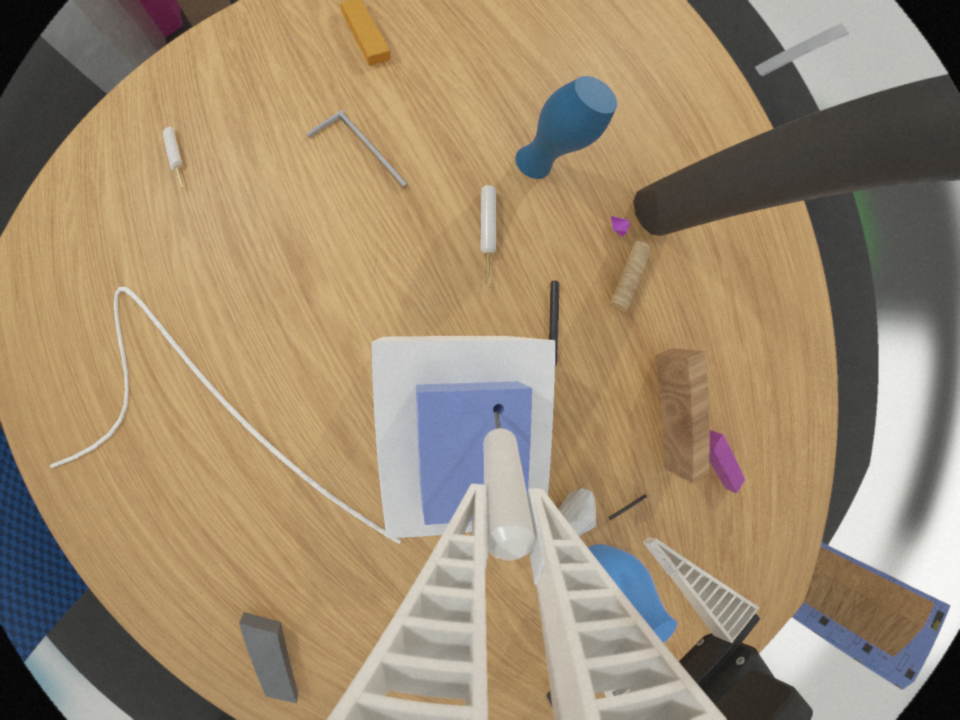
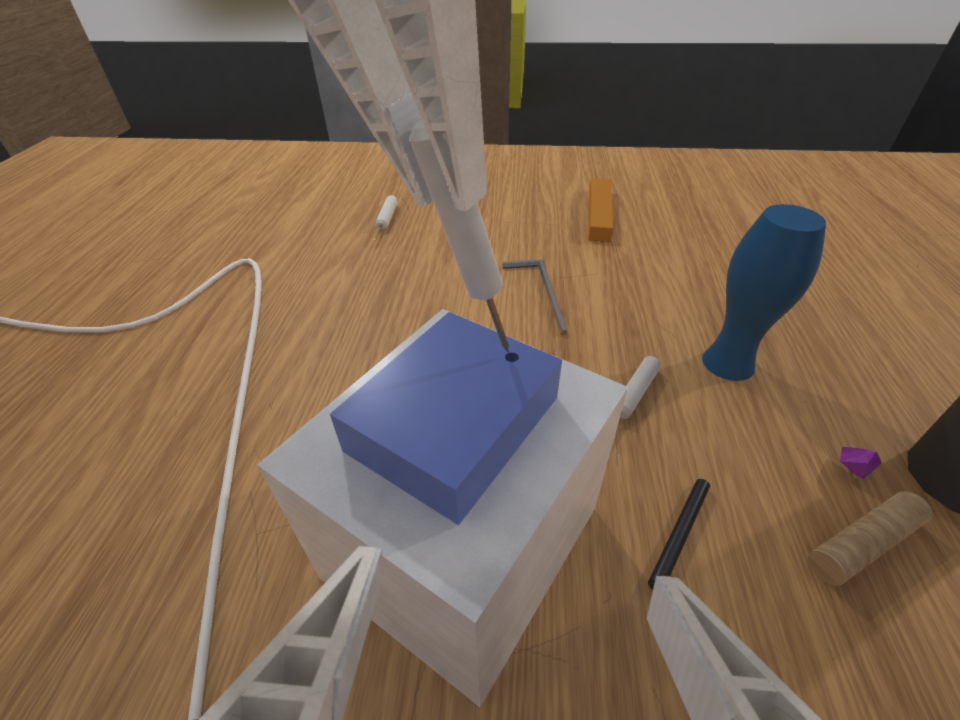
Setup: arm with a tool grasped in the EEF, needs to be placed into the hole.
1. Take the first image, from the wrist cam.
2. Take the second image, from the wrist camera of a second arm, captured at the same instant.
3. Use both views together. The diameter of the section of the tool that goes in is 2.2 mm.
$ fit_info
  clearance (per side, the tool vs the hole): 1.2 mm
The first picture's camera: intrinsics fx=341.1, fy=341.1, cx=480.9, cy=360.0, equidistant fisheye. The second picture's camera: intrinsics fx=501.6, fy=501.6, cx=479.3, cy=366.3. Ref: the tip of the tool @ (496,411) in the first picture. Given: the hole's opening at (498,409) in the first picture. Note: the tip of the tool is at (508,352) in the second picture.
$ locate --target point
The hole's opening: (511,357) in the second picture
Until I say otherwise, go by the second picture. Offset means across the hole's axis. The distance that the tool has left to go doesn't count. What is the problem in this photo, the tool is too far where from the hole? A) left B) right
A
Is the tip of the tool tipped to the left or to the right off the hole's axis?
right
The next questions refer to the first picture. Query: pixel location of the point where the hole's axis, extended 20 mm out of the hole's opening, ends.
(514,422)
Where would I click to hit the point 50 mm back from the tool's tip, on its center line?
(504,484)
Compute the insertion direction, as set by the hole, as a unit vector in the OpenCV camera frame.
[-0.23, -0.09, 0.97]
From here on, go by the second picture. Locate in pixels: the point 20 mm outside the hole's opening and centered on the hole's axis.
(513,308)
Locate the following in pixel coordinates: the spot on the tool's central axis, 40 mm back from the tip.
(471,248)
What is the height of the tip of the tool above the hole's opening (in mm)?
1.8 mm
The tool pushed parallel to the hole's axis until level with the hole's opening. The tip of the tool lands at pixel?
(507,356)
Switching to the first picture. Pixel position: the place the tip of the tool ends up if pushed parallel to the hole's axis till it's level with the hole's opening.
(495,410)
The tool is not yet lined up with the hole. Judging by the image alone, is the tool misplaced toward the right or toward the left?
Toward the left
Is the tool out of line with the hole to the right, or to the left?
left
